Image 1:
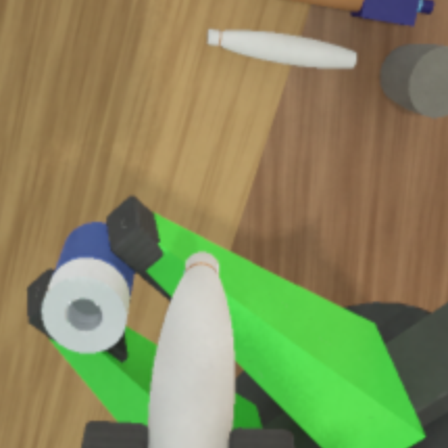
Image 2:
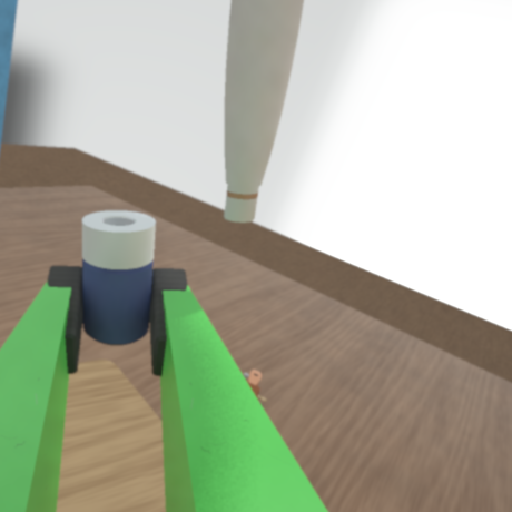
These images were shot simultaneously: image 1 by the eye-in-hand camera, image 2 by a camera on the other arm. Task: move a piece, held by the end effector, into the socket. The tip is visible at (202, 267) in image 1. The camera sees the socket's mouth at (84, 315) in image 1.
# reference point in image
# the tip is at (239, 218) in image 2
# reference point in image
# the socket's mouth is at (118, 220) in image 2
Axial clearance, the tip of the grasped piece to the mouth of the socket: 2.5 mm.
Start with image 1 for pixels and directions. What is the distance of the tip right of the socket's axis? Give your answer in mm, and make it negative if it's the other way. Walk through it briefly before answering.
Tip at (202, 267), socket at (84, 315)
Gap along the axis ≈ 2.5 mm
Pushed straight in, it lands at (202, 260)
Its miss has a component of 107.9 px right
Scale that way ≈ 6.26 px/mm
Offset = 107.9 / 6.26 = 17.2 mm
Final answer: 17.2
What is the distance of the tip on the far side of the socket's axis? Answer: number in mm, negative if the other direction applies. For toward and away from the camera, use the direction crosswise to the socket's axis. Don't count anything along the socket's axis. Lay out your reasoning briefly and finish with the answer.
Image 1: tip at (202, 267), socket at (84, 315)
Image 2: tip at (239, 218), socket at (118, 220)
Let g be the gap along the axis, d the offset away from image 1's camera, and s the offset to the right in image 1
s ≈ 17.2 mm
In image 1 it looks -12.2 mm out along the axis: 0.48 g + 0.87 d - 0.11 s = -12.2
In image 2 it looks 0.9 mm out along the axis: 0.96 g - 0.18 d - 0.23 s = 0.9
Solving: g = 2.6 mm, d = -13.3 mm
Final answer: -13.3
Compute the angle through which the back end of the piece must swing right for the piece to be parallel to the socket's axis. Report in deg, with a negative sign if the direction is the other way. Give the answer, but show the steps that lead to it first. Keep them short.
Tip at (202, 267)
30 mm back along its center line: (194, 367)
If it were straight, that would be at (198, 367)
The difference has a component of 4.2 px left
At about 7.9 px/mm, that's 4.2 / 7.9 = 0.5 mm
Its back end leans asin(0.5 / 30) = 1° that way, so its tip points right
Final answer: 1
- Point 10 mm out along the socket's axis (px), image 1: (76, 346)
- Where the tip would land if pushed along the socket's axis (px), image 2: (237, 232)
